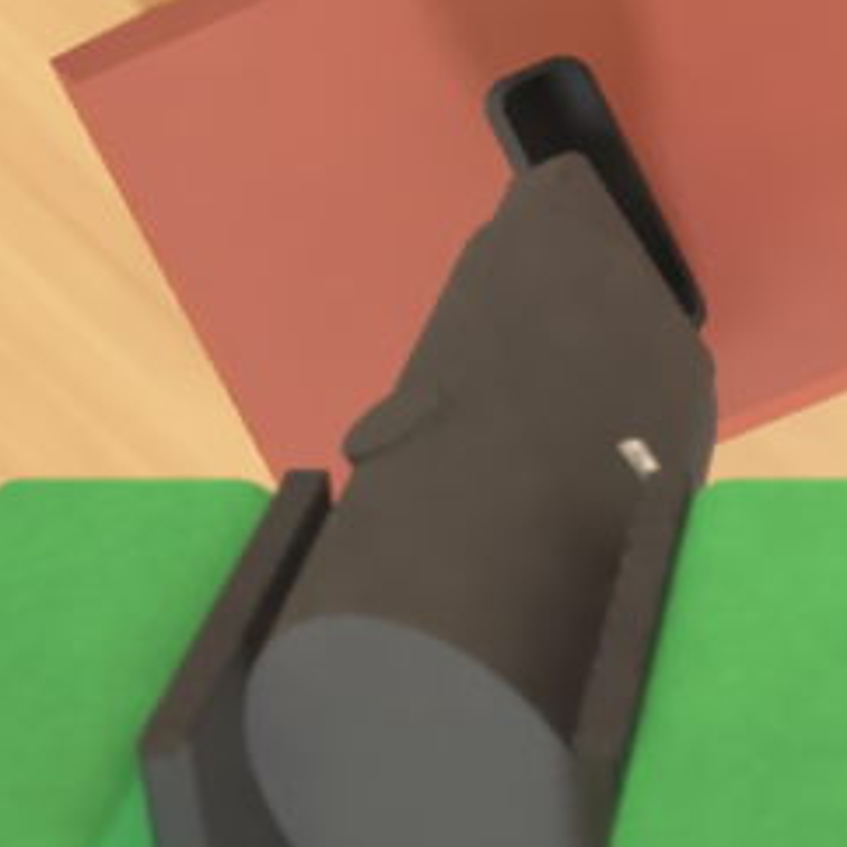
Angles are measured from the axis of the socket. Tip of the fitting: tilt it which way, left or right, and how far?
3° to the right
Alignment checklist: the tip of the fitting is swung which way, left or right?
left
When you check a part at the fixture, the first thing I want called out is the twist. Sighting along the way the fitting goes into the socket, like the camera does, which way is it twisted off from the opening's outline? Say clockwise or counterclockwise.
counterclockwise
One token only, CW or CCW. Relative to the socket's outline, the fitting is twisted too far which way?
CCW
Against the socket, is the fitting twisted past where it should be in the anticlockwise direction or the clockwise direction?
anticlockwise
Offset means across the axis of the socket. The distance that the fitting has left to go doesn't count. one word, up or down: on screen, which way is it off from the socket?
down
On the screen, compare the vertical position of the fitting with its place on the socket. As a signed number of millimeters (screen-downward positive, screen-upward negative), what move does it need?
-2.8 mm
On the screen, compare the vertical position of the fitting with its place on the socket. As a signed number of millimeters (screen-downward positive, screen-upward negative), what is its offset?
+2.8 mm
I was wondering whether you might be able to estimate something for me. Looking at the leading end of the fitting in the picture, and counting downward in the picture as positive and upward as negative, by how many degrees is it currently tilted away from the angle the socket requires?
-9°
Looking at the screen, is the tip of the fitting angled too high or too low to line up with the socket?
Too high
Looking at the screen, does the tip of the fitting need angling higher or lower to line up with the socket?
Lower
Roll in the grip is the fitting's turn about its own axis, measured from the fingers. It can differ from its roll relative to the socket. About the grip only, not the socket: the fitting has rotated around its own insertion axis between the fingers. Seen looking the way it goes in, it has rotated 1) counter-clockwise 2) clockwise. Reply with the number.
1
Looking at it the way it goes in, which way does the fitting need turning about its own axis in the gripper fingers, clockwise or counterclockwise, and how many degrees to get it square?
27° clockwise
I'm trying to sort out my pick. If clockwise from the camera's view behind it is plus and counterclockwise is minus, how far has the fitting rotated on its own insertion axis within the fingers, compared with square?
-27°
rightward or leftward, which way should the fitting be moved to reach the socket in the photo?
leftward
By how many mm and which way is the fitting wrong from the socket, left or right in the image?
1.9 mm right
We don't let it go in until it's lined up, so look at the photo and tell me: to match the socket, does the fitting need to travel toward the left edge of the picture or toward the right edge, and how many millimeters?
Toward the left edge, 1.9 mm
